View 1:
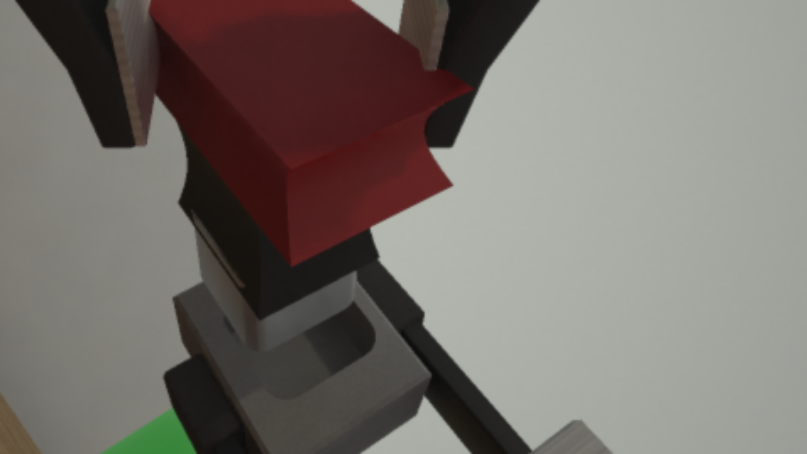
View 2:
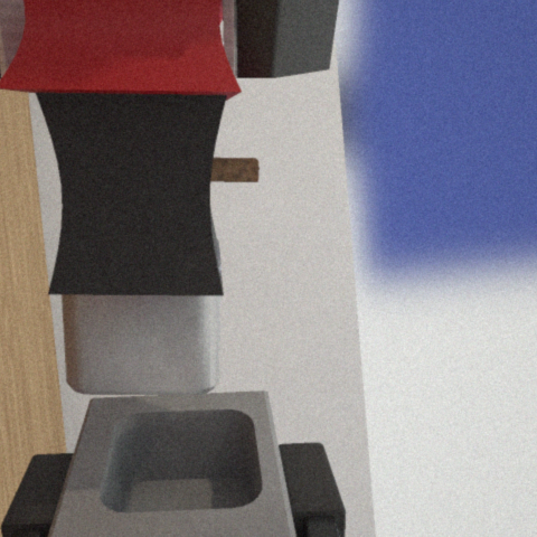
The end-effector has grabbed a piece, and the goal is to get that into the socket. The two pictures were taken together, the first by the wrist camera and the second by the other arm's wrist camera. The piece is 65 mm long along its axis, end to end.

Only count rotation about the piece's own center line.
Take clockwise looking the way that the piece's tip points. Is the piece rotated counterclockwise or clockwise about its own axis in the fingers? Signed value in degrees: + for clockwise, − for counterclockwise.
-31
